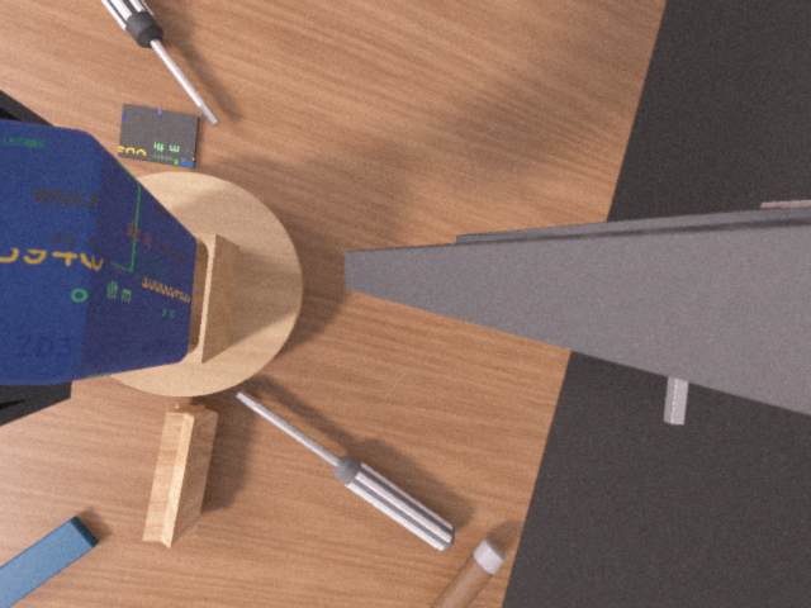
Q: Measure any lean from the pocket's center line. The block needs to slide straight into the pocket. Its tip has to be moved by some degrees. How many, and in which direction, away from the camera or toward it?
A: 3 degrees, toward the camera.
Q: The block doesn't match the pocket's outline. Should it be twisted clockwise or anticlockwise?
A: clockwise
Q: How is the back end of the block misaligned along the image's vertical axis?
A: Tilted up
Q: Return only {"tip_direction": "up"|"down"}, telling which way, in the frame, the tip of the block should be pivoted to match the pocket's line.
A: {"tip_direction": "up"}
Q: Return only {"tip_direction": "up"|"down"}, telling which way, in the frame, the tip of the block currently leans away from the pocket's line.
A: {"tip_direction": "down"}
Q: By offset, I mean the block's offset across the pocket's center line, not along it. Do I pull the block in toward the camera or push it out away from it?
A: Push it out away from the camera, 8.1 mm.
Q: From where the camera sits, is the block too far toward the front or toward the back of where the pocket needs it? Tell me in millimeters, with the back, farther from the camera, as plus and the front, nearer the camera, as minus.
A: -8.1 mm
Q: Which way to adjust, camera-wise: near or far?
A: Far.
